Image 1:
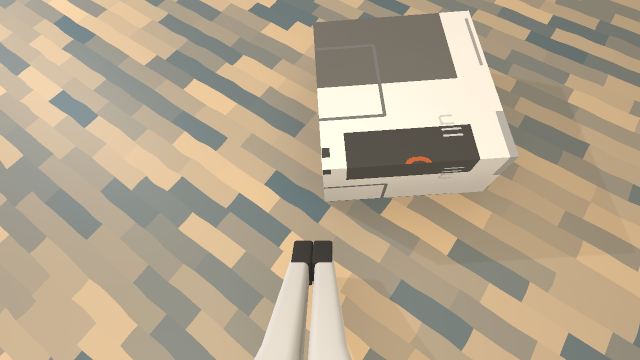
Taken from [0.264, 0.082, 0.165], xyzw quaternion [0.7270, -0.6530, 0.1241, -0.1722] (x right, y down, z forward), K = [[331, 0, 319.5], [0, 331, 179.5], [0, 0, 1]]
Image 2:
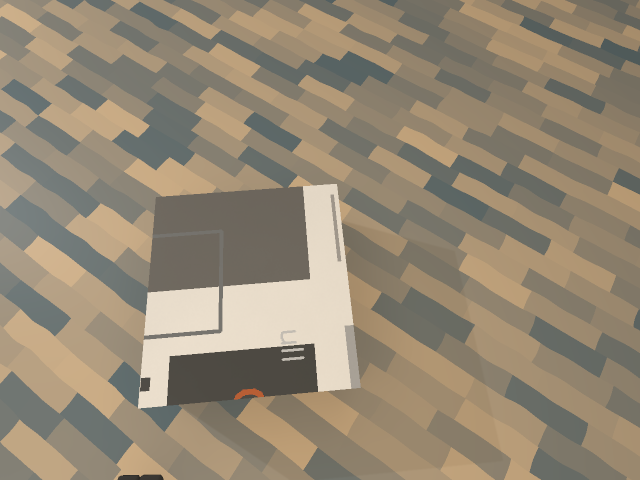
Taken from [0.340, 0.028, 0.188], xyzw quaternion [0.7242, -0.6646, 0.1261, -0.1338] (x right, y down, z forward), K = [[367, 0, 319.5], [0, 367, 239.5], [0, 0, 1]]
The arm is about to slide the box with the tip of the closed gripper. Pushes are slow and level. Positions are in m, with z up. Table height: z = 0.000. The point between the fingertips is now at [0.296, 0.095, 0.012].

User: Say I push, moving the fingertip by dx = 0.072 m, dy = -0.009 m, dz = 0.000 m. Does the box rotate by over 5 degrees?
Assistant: Yes.
